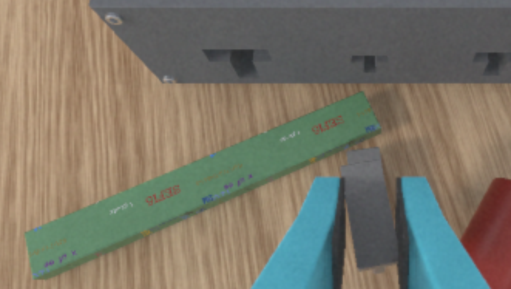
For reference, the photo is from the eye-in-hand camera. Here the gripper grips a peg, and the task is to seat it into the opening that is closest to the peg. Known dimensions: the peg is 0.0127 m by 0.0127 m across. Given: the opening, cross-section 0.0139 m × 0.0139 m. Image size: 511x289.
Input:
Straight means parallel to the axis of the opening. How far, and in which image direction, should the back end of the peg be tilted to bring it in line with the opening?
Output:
10.7° to the left

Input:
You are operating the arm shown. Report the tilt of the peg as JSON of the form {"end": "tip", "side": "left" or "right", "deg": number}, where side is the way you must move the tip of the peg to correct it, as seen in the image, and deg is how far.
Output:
{"end": "tip", "side": "right", "deg": 10.7}

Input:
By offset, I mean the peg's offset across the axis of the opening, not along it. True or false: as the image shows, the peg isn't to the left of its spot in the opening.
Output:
False

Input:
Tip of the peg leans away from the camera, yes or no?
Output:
Yes

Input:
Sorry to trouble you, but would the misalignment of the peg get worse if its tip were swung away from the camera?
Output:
Yes

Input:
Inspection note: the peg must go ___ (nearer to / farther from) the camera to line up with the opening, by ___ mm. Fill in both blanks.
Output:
Farther from, 11 mm

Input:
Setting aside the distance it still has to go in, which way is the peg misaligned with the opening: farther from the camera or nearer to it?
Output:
Nearer

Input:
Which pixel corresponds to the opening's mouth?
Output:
[369, 64]

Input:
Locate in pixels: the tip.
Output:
[360, 169]

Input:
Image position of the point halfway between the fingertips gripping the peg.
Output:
[370, 210]

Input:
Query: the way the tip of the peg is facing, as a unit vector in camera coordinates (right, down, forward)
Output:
[-0.19, -0.85, 0.49]

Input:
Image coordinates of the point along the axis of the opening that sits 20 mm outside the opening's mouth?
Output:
[369, 113]

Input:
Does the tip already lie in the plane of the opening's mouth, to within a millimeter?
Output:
no

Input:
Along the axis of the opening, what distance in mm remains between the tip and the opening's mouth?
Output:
44 mm

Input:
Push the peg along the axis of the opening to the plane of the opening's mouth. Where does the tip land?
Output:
[361, 49]

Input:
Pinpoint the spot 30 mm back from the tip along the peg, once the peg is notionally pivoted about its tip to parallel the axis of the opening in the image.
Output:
[359, 267]
